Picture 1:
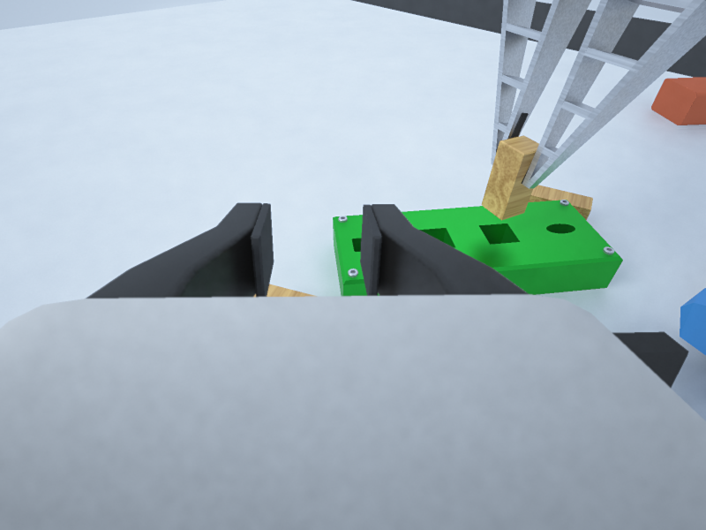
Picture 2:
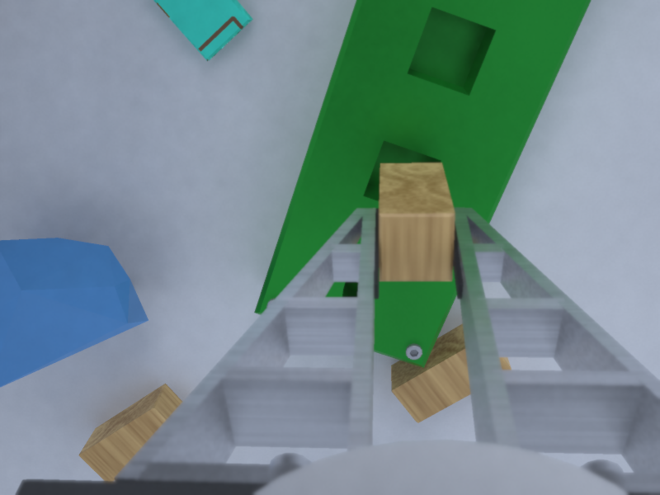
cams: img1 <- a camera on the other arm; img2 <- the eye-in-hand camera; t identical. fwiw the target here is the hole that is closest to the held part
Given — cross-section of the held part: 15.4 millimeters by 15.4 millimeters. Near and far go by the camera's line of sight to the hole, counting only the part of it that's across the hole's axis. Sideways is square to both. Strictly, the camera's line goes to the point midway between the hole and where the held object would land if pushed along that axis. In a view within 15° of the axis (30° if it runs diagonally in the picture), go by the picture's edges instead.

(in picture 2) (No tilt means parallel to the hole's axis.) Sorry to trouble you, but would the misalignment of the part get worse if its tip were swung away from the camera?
No
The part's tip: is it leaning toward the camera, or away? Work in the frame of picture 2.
toward
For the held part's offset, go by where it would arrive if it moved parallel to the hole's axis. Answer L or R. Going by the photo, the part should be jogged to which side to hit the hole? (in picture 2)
L
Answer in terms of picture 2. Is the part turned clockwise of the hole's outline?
No.
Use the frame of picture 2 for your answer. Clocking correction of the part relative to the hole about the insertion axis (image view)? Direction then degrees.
CW 20 deg
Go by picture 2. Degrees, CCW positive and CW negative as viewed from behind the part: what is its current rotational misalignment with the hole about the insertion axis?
20°
